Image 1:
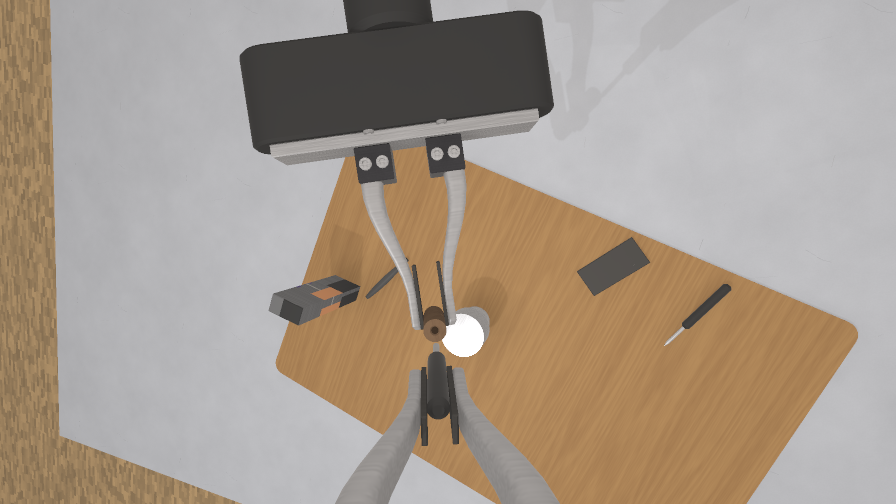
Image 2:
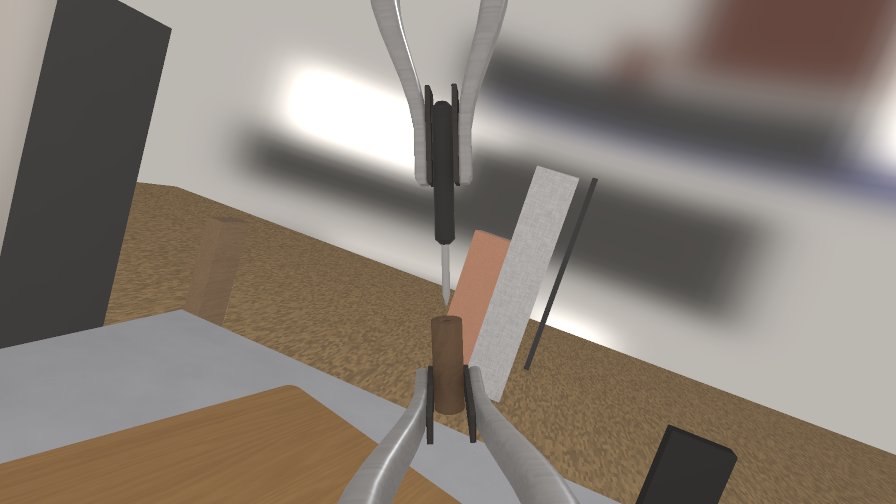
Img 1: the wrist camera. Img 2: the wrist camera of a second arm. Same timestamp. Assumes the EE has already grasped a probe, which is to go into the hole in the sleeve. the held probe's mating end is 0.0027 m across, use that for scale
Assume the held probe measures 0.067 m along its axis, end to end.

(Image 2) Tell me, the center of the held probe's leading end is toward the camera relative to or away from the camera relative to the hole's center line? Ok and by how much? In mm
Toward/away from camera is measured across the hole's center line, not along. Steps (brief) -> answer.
Image 2: tip at [446, 305], hole at [446, 319]
Image 1: tip at [436, 343], hole at [434, 330]
Let g be the gap along the axis, d the offset away from image 2's camera, and s the offset to the right in image 2
s ≈ 0.2 mm
In image 2 it looks 4.7 mm out along the axis: 0.96 g + 0.28 d = 4.7
In image 1 it looks 5.4 mm out along the axis: 0.24 g + 0.97 d + 0.06 s = 5.4
Solving: g = 3.5 mm, d = 4.7 mm
Answer: away, 4.7 mm
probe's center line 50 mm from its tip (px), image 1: [437, 387]
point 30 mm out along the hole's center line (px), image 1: [436, 350]
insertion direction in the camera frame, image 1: [-0.05, -0.07, 1.00]
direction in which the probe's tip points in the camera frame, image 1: [-0.04, -0.08, 1.00]
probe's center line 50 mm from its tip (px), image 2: [443, 156]
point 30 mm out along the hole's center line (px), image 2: [443, 229]
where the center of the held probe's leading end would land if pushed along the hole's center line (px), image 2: [446, 315]
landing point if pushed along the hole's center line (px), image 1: [435, 341]
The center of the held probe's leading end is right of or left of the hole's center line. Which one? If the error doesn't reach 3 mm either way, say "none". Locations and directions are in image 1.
none
